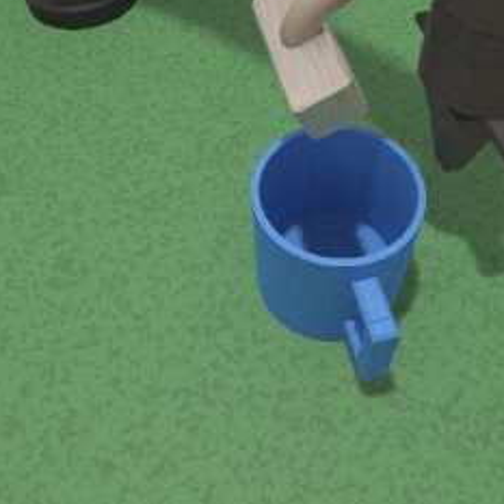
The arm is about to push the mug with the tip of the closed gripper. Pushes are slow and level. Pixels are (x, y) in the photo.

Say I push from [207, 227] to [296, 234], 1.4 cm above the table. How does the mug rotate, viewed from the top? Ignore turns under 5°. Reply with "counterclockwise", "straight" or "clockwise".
clockwise
